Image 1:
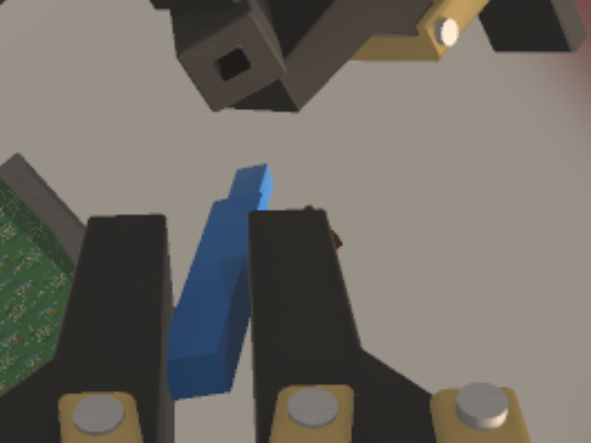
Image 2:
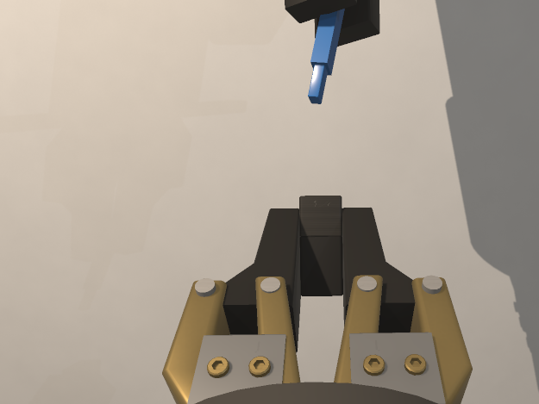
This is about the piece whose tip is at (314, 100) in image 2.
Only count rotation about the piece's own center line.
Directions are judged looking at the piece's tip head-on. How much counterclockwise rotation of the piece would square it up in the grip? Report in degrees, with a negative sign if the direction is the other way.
+15
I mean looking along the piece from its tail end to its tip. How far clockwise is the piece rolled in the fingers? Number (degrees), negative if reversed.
-15
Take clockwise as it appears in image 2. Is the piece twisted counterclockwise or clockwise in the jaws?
Clockwise
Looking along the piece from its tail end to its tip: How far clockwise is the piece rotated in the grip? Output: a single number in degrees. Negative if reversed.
-15
